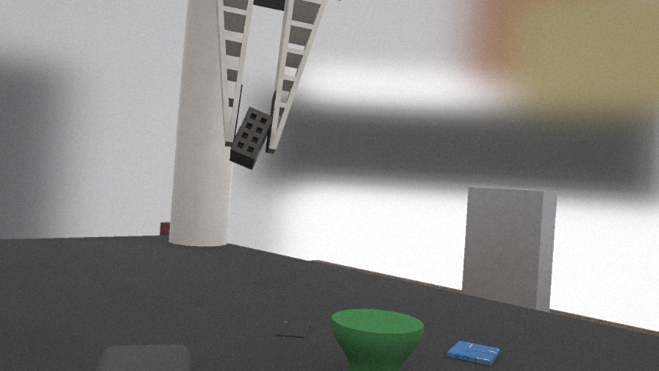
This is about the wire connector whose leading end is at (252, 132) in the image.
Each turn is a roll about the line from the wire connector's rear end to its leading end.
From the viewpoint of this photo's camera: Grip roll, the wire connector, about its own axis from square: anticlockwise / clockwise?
Clockwise
